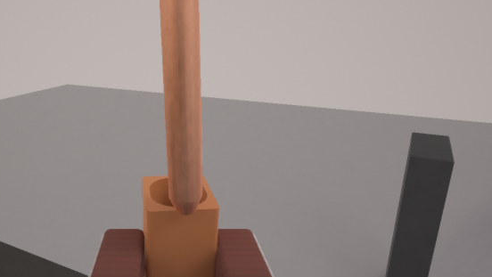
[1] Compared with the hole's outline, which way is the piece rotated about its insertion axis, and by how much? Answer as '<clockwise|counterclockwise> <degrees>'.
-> clockwise 14.7
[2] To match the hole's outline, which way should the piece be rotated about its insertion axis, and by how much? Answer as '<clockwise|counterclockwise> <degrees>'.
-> counterclockwise 14.7
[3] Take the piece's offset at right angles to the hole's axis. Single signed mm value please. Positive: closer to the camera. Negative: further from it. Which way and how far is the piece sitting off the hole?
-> 10
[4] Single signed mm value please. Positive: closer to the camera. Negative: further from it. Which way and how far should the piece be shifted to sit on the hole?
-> -10
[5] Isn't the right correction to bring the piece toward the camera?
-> No
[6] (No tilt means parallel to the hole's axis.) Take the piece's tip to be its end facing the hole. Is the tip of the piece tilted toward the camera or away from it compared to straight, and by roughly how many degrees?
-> Toward the camera, 1.8°
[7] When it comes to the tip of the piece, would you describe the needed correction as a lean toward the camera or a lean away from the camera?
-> Away
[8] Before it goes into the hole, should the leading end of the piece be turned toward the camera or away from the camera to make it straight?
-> away
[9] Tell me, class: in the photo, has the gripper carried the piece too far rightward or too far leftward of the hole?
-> It has carried it too far rightward.
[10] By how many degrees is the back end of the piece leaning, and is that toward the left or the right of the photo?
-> 3.2°, toward the left.
